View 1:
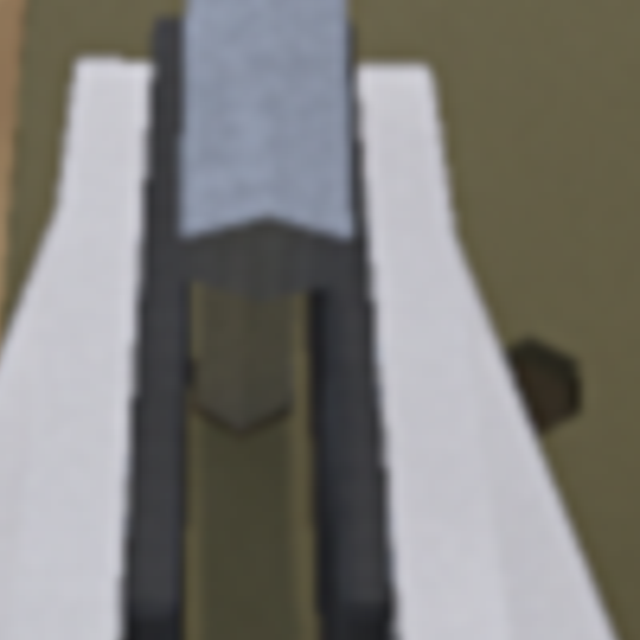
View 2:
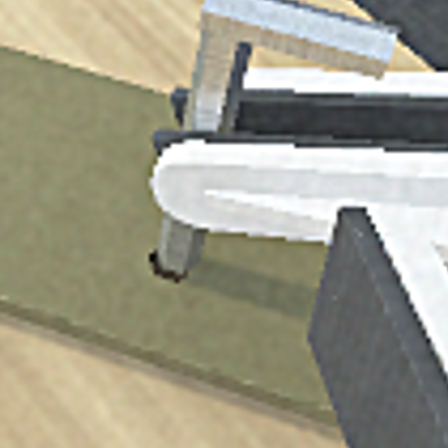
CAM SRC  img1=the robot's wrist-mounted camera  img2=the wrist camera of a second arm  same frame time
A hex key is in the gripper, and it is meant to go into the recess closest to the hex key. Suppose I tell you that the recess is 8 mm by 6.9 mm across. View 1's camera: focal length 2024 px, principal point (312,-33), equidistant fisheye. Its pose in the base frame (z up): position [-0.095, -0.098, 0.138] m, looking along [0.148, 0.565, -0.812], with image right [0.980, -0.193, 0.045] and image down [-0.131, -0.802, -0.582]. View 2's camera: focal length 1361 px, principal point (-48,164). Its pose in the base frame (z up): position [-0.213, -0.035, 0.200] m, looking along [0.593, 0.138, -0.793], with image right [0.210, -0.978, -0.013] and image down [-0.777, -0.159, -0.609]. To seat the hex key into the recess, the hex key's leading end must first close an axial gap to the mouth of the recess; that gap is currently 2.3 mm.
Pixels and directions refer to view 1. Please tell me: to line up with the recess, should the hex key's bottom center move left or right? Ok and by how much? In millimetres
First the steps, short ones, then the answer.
Bottom at (241,383), recess at (243,386)
Gap along the axis ≈ 2.3 mm
Pushed straight in, it lands at (241,396)
Its miss has a component of 1.6 px left
Scale that way ≈ 14.46 px/mm
Offset = 1.6 / 14.46 = 0.1 mm
Final answer: right, 0.1 mm

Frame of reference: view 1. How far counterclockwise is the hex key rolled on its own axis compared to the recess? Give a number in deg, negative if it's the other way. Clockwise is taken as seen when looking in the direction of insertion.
0

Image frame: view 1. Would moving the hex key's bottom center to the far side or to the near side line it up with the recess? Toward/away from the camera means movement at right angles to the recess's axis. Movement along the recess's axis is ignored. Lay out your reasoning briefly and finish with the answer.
View 1: bottom at (241,383), recess at (243,386)
View 2: bottom at (177,257), recess at (171,263)
Let g be the gap along the axis, d the offset away from view 1's camera, and s the offset to the right in view 1
s ≈ -0.1 mm
In view 1 it looks 0.2 mm out along the axis: 0.4 g + 0.92 d = 0.2
In view 2 it looks 1.1 mm out along the axis: 0.56 g + 0.13 d + 0.82 s = 1.1
Solving: g = 2.3 mm, d = -0.8 mm
Final answer: far side
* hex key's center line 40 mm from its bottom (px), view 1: (255,68)
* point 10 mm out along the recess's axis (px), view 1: (245,324)
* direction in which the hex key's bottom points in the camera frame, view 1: [-0.05, 0.58, 0.81]
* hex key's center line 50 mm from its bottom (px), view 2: (223,56)
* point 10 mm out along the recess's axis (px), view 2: (178,229)
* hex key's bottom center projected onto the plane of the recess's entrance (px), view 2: (176,265)
